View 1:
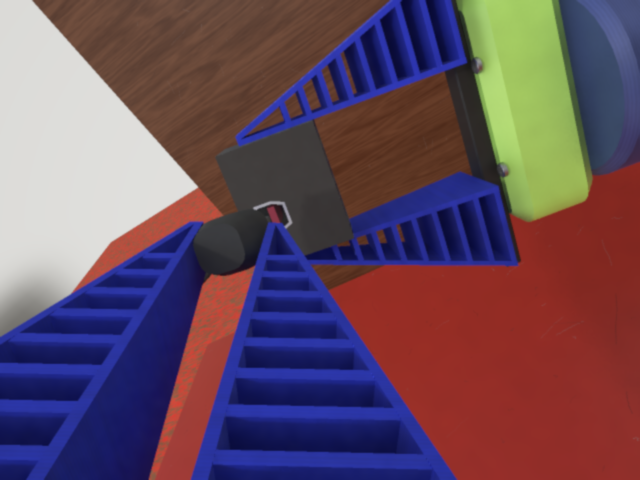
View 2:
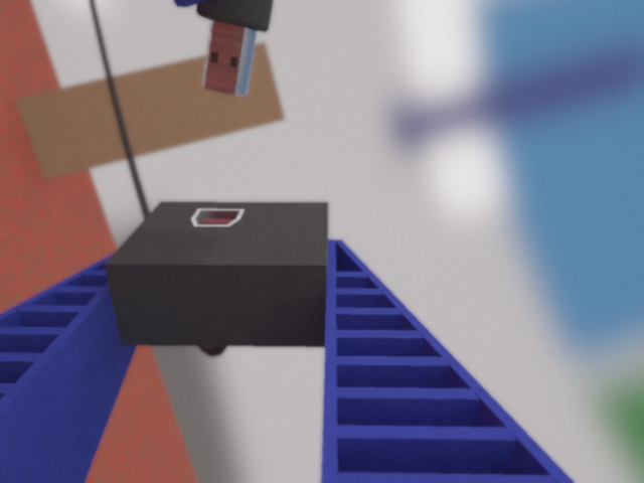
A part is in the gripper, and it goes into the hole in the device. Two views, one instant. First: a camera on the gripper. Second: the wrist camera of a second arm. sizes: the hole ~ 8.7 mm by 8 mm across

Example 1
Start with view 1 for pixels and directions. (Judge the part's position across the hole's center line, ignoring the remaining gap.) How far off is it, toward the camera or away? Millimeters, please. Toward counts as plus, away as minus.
+2.8 mm
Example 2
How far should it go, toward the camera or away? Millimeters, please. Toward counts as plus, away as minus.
-2.8 mm
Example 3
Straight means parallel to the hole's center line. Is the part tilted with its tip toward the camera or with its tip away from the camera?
It's tilted 6° with its tip away from the camera.
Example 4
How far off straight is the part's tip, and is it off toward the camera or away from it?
6°, away from the camera
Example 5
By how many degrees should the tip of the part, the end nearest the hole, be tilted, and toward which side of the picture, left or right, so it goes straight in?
13° to the left
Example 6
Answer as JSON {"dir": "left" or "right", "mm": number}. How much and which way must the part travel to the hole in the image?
{"dir": "right", "mm": 2.5}
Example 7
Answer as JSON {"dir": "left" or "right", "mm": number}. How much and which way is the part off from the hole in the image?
{"dir": "left", "mm": 2.5}
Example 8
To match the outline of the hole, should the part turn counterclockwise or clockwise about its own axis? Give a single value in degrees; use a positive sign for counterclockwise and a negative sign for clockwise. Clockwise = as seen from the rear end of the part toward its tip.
0
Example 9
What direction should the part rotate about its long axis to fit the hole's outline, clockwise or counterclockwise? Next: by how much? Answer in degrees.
0°
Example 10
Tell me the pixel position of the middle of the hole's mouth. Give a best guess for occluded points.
[273, 217]
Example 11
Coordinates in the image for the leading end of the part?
[260, 231]
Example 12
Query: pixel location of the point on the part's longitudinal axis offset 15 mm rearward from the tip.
[241, 239]
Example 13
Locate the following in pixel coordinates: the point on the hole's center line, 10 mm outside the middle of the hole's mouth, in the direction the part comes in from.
[271, 226]
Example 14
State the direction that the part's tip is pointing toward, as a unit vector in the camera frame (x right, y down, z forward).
[0.17, -0.14, 0.98]
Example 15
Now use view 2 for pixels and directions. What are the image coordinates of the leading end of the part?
[223, 91]
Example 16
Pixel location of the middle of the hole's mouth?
[216, 217]
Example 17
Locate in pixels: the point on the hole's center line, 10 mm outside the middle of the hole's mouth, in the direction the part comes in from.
[212, 172]
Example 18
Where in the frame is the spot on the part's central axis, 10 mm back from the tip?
[231, 35]
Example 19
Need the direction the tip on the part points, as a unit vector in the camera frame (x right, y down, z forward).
[-0.21, 0.92, 0.32]
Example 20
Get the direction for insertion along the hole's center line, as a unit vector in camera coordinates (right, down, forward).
[0.00, 0.91, 0.42]
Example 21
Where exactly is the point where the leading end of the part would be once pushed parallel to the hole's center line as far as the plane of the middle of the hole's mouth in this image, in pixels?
[234, 217]
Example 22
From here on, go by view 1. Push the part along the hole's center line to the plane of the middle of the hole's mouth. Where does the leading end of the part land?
[269, 206]
